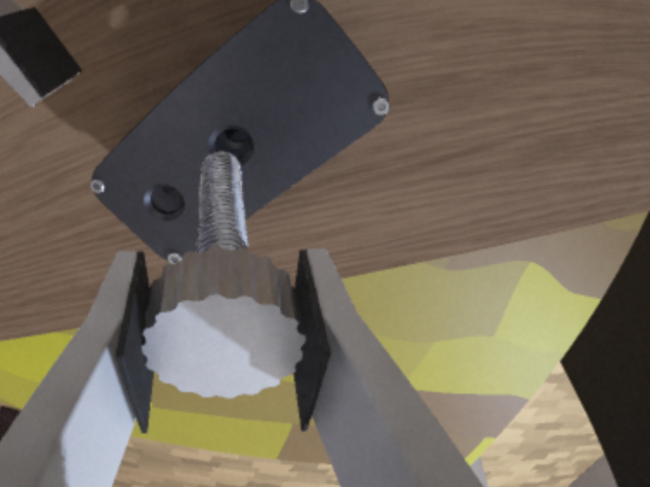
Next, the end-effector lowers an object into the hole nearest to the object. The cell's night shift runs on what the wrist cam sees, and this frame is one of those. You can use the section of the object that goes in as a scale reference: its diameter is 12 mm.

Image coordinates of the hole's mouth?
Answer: [230, 146]

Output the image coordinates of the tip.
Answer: [220, 167]

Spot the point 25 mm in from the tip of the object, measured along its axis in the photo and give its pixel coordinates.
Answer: [221, 211]

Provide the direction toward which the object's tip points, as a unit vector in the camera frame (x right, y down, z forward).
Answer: [-0.02, -0.66, 0.75]

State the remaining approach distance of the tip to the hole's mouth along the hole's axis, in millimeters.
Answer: 22.4 mm

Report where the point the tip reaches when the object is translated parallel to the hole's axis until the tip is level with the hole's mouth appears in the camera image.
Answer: [228, 145]

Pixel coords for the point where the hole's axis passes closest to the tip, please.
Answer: [223, 169]

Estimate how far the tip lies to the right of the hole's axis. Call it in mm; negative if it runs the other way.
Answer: -0.9

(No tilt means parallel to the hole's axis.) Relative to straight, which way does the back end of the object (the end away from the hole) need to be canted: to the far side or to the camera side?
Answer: Camera side

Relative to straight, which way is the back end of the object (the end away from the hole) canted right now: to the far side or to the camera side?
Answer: Far side

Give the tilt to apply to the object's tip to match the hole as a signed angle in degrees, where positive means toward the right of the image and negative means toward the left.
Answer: +9°

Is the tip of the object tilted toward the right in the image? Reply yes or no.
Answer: no
